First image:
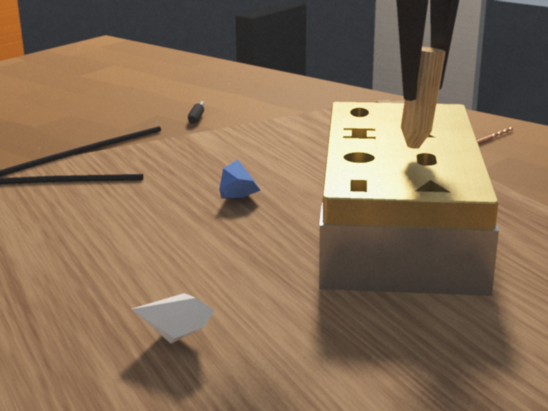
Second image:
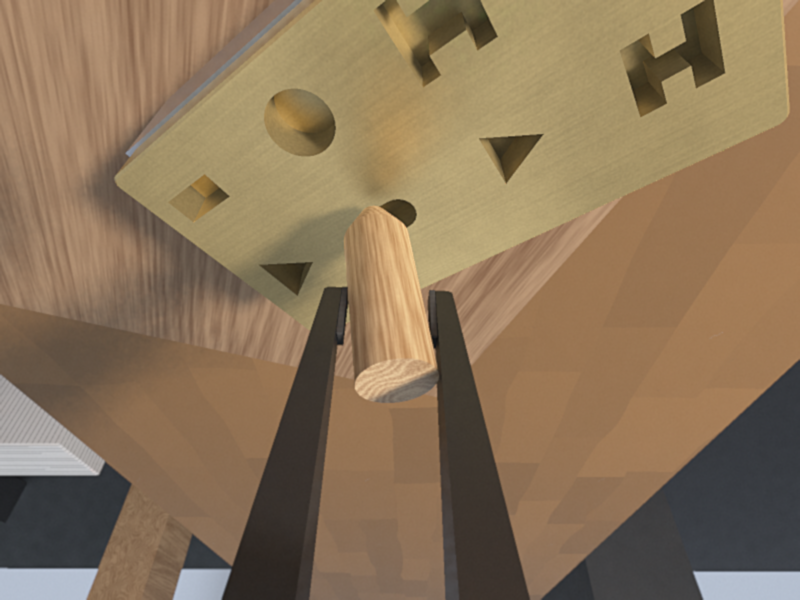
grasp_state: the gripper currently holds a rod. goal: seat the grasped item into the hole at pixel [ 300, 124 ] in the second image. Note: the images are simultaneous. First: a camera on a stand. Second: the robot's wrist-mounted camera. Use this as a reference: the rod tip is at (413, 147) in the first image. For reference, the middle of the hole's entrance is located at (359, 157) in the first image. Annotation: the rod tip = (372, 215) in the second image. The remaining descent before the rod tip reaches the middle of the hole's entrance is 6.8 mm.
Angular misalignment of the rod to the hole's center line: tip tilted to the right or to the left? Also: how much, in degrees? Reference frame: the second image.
left, 8.2°

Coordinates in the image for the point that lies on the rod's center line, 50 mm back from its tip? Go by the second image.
(392, 353)

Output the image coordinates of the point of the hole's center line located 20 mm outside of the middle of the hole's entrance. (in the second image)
(287, 164)

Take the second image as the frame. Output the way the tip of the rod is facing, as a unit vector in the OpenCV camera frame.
[-0.13, -0.75, 0.65]

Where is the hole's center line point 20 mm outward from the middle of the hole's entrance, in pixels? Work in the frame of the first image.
(360, 125)

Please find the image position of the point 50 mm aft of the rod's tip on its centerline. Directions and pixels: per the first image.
(426, 63)

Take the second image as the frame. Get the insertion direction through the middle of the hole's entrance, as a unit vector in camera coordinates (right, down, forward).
[0.01, -0.74, 0.67]

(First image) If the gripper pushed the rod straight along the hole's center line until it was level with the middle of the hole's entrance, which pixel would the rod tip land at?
(412, 158)

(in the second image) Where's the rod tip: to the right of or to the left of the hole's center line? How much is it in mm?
right, 24.6 mm

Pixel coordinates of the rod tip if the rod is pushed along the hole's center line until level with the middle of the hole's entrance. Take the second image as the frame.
(373, 202)

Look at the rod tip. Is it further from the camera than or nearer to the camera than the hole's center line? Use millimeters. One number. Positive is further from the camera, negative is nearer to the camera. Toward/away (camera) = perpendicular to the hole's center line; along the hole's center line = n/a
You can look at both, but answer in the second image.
19.7

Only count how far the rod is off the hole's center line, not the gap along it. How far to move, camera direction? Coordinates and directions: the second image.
19.7 mm toward the camera.

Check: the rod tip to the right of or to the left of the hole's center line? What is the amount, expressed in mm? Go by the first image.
right, 31.4 mm
